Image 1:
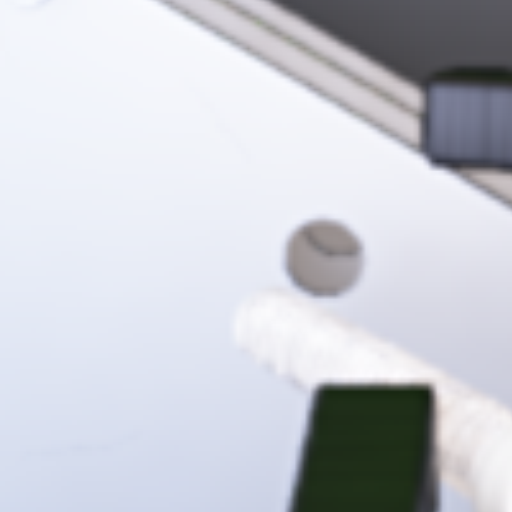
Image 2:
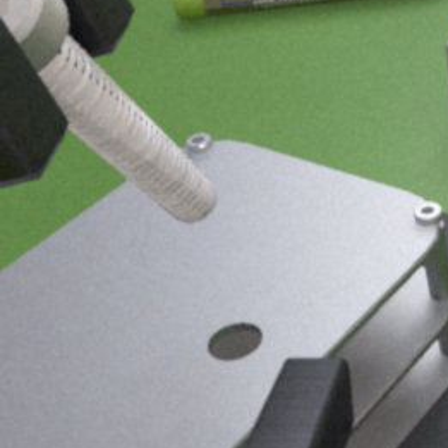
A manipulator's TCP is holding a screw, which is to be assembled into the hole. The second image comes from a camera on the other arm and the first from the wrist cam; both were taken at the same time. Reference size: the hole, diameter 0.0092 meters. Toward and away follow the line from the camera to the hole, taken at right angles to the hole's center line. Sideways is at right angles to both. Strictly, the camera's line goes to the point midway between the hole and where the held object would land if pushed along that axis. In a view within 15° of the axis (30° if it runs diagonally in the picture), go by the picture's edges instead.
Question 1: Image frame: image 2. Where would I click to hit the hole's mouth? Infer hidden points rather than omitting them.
(235, 341)

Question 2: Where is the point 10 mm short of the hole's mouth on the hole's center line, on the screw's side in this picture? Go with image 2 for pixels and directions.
(218, 296)

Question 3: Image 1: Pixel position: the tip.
(269, 323)

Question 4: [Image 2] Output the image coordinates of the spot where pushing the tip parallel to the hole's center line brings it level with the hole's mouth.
(239, 330)

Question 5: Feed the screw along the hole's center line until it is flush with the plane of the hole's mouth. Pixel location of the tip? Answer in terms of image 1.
(301, 255)

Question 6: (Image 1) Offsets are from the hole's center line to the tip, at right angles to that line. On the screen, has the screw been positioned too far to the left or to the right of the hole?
It has been positioned too far to the left.

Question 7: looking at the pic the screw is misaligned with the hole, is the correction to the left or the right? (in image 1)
to the right

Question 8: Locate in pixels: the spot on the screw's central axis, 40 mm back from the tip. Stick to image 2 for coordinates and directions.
(55, 72)

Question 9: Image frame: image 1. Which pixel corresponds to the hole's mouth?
(324, 258)

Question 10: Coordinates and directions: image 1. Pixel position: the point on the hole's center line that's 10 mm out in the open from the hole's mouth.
(314, 281)

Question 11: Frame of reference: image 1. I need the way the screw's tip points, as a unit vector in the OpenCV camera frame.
[-0.54, -0.25, 0.80]

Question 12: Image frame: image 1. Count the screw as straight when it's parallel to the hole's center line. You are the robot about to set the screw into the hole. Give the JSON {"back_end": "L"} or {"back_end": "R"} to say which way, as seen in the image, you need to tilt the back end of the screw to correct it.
{"back_end": "L"}

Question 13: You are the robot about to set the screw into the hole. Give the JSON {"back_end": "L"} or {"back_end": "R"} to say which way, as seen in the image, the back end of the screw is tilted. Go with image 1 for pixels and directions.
{"back_end": "R"}

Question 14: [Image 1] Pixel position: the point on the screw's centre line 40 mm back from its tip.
(479, 448)

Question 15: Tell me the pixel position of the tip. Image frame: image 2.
(192, 199)

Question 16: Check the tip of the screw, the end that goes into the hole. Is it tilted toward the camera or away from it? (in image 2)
Away from it

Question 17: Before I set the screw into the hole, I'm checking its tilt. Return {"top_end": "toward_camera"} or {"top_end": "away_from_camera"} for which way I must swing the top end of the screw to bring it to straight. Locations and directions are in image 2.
{"top_end": "away_from_camera"}

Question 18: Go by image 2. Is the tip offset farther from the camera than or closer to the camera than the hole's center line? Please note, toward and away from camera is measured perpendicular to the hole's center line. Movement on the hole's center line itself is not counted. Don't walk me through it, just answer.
farther

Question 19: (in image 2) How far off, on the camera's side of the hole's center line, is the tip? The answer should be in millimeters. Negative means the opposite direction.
-2
